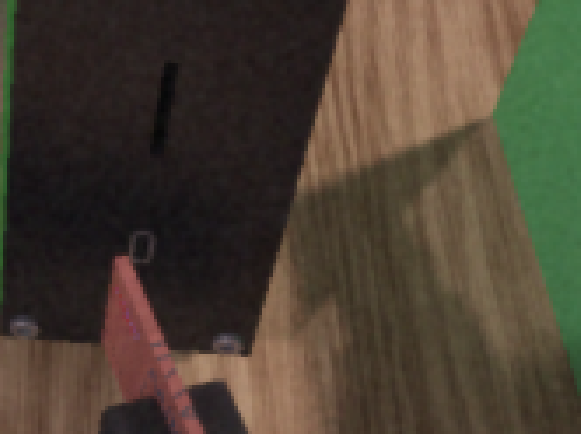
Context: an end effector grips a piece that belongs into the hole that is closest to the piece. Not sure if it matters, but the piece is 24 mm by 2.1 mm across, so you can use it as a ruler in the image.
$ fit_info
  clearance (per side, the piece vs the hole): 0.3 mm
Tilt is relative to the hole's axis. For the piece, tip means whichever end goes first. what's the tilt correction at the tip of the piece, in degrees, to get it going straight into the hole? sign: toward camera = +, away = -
-3°
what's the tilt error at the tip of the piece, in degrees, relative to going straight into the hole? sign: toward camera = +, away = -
+3°
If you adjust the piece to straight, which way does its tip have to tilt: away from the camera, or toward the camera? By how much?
Away from the camera, 3 degrees
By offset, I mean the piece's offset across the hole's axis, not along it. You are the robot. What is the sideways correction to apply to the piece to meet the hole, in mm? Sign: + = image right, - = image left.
+8 mm
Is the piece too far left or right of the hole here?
left
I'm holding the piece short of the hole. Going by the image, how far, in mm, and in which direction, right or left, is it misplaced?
8 mm, left
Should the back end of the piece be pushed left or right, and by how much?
Left, 21°
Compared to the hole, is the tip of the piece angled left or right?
Left.
